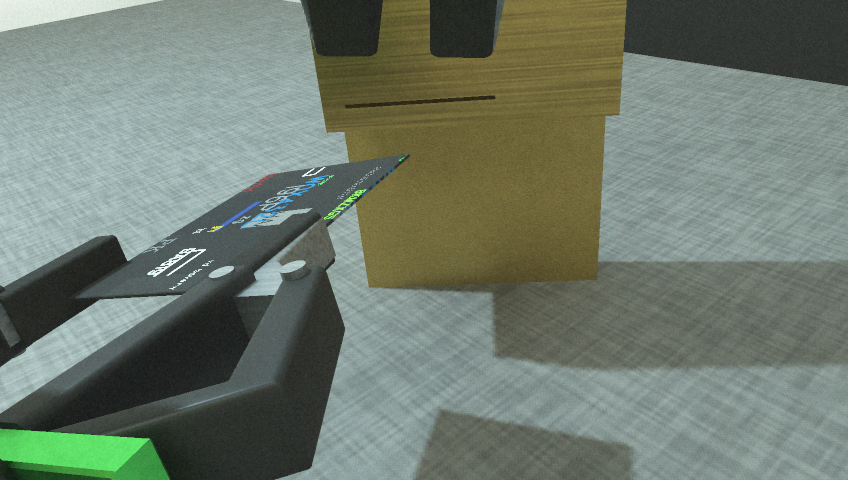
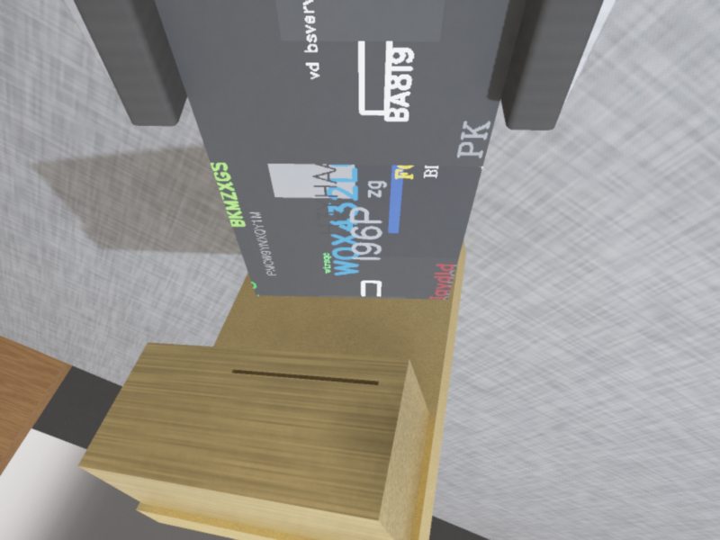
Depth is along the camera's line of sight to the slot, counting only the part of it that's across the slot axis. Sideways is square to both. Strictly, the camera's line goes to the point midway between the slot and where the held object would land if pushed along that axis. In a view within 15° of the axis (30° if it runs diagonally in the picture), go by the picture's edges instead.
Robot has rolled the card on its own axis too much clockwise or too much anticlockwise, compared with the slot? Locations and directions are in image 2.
anticlockwise
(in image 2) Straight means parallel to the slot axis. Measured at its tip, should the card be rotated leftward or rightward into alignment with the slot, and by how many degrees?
Rightward, 9°
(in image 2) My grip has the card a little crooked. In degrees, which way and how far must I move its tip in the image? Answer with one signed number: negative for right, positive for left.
-9°
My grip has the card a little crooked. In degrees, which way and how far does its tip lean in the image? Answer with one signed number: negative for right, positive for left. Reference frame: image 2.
9°
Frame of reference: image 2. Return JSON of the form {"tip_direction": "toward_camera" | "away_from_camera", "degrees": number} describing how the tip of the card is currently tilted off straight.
{"tip_direction": "away_from_camera", "degrees": 14}
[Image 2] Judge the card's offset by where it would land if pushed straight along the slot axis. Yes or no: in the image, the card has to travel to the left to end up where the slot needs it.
Yes
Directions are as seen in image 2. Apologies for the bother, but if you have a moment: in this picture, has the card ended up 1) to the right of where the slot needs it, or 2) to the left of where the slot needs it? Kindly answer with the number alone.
1
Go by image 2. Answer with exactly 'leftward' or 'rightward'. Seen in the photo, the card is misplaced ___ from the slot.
rightward
